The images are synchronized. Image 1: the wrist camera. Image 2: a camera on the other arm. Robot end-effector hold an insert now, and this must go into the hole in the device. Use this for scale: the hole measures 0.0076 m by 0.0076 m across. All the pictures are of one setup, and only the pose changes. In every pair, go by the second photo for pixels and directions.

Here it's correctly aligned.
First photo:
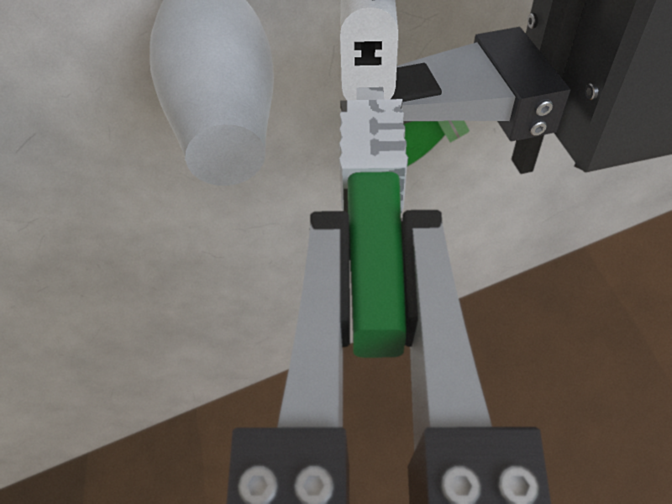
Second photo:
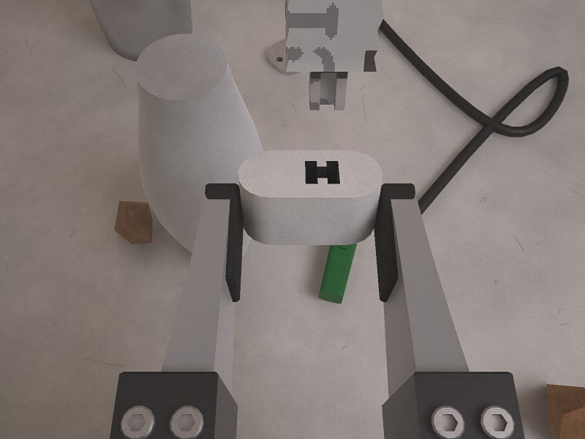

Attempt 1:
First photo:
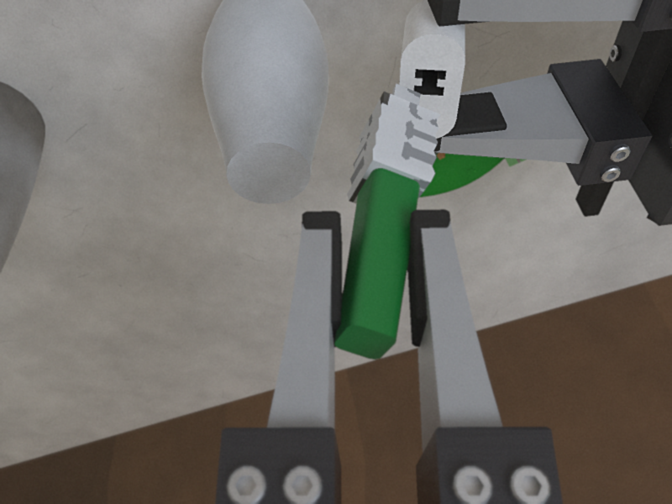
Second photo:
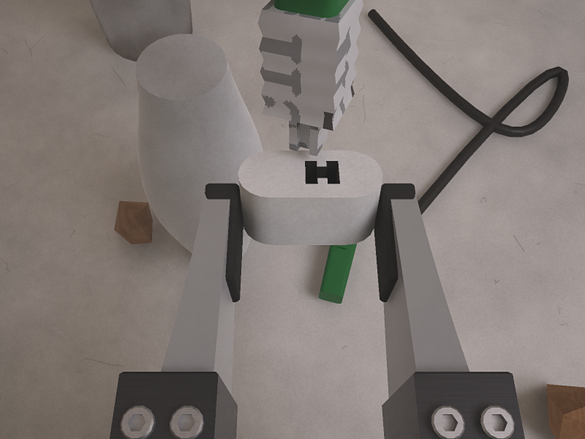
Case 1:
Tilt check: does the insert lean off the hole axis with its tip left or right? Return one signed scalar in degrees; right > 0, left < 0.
0

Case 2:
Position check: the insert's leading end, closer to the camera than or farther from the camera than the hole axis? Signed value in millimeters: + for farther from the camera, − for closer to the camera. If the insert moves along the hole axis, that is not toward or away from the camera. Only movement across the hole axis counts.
6

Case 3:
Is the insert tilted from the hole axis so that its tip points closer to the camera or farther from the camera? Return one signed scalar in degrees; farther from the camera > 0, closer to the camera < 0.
-2

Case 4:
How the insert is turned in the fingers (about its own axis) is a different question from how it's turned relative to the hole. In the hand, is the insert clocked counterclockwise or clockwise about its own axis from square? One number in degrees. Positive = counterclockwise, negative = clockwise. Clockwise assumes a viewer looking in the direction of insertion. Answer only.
-22

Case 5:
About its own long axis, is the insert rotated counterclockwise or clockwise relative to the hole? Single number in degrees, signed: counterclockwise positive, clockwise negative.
-22
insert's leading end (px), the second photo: (308, 144)
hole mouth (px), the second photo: (322, 172)
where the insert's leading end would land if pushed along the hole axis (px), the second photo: (308, 153)
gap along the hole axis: 3 mm

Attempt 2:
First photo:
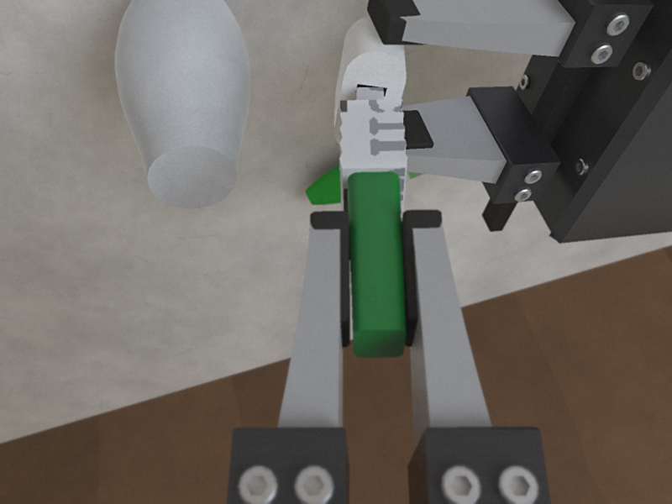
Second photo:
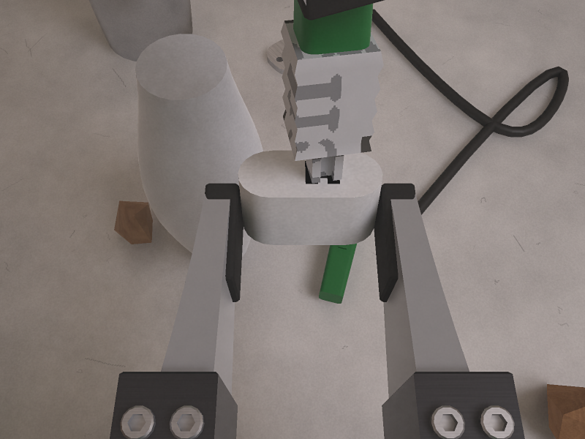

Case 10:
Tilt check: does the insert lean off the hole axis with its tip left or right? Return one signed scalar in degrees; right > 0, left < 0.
0

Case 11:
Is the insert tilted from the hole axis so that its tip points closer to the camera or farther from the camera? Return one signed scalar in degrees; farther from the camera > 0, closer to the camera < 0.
1

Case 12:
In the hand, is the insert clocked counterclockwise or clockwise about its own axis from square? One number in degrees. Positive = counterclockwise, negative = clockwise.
0

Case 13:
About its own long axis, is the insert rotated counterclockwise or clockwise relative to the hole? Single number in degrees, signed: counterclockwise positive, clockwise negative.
10
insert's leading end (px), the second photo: (323, 171)
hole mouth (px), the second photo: (322, 172)
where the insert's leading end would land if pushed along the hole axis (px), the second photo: (323, 172)
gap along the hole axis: 0 mm

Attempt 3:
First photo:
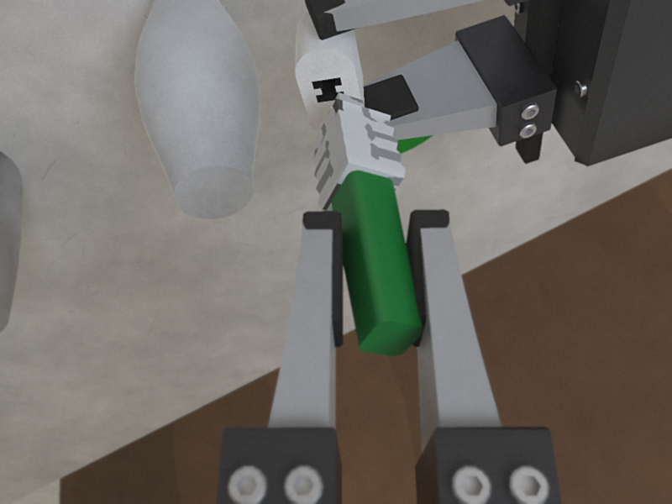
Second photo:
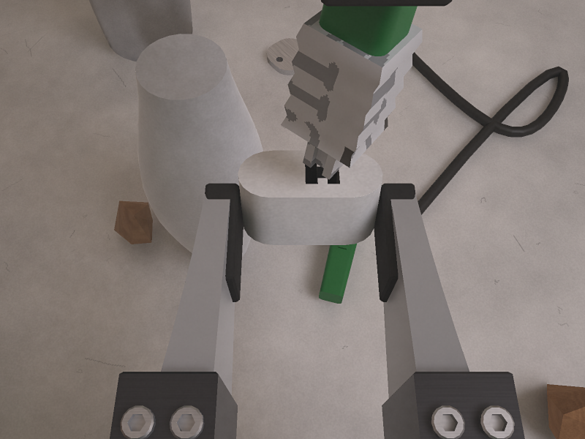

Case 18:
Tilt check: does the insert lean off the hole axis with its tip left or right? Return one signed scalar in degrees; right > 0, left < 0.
-9

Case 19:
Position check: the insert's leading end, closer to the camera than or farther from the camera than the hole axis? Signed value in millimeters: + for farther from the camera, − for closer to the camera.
-4

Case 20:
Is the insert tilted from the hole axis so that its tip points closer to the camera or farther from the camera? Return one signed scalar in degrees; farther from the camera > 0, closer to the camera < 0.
7

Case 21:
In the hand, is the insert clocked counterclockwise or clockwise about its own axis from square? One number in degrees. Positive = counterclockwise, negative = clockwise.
-26

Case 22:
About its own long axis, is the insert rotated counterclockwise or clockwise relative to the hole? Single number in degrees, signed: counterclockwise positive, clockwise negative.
-35
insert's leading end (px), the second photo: (324, 162)
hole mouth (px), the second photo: (322, 172)
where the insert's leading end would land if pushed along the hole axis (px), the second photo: (323, 185)
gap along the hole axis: 7 mm

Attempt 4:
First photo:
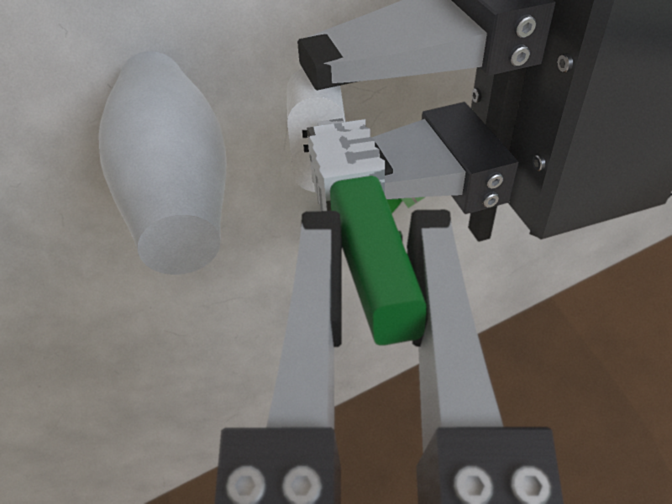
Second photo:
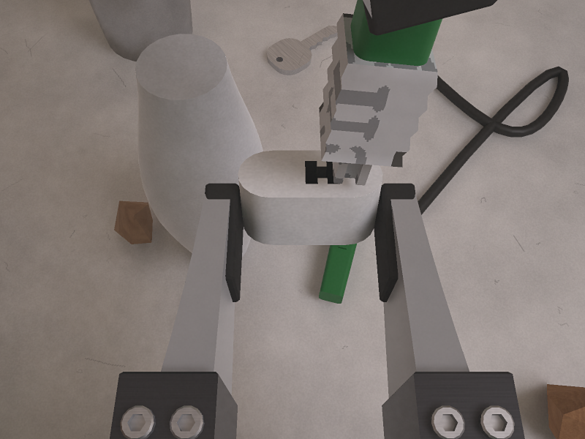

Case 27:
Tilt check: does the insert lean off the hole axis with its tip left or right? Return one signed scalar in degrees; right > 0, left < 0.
-7

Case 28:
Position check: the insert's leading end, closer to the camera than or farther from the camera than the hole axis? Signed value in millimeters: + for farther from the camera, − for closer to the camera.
-3

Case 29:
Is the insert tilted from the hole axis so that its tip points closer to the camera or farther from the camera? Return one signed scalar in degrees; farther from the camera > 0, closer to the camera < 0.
6

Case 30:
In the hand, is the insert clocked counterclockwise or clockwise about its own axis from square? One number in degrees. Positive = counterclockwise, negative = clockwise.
2

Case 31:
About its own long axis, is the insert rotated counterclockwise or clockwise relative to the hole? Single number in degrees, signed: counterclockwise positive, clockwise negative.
0
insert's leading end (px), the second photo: (348, 172)
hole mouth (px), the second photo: (322, 172)
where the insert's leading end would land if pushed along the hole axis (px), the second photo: (346, 184)
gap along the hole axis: 3 mm

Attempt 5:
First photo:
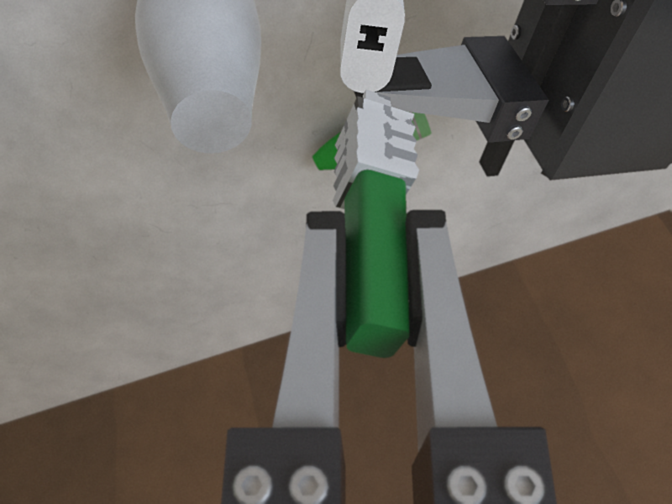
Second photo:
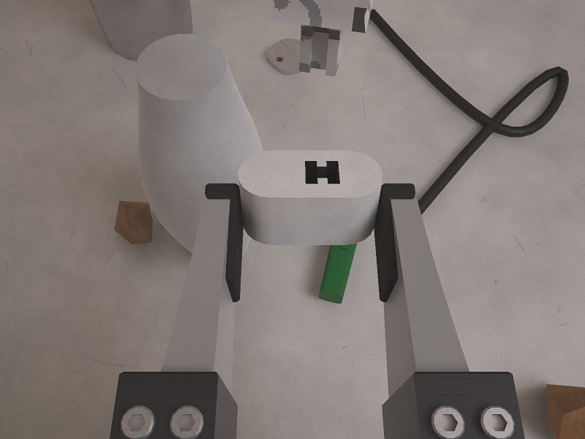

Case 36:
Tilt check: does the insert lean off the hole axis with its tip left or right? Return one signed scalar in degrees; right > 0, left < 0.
-2

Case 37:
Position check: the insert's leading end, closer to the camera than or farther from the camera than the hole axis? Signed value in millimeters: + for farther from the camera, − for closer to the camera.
0

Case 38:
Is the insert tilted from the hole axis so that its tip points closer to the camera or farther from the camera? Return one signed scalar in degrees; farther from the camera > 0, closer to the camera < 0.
-1

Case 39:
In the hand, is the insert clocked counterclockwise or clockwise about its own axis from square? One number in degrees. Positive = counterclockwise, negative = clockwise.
-21

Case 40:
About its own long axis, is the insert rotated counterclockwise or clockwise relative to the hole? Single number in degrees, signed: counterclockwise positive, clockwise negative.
-12
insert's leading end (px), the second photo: (320, 65)
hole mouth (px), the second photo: (322, 172)
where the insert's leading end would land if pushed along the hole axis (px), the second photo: (315, 171)
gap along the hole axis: 27 mm
